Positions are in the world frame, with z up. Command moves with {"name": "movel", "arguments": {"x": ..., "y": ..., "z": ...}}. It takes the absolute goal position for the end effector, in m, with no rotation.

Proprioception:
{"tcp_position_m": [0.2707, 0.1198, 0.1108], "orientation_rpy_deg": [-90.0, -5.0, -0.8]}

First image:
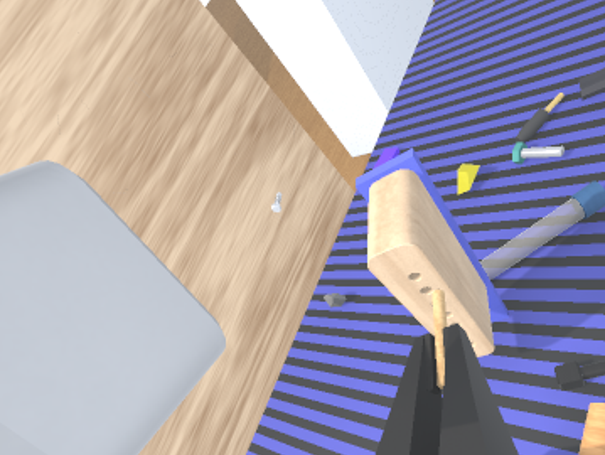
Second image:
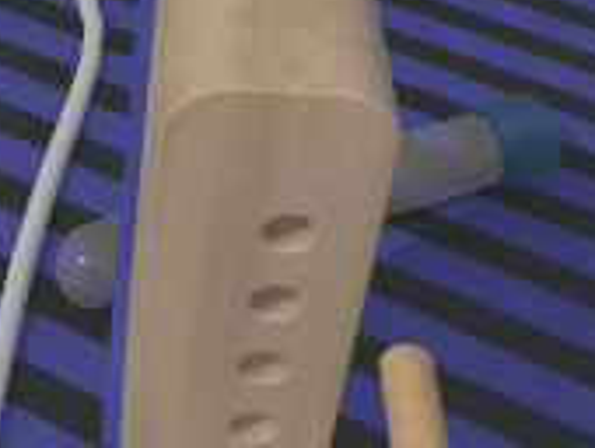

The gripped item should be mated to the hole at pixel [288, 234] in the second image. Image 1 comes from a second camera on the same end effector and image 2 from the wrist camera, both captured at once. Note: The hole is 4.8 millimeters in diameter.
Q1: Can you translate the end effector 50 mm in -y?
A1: {"name": "movel", "arguments": {"x": 0.2707, "y": 0.0698, "z": 0.1108}}
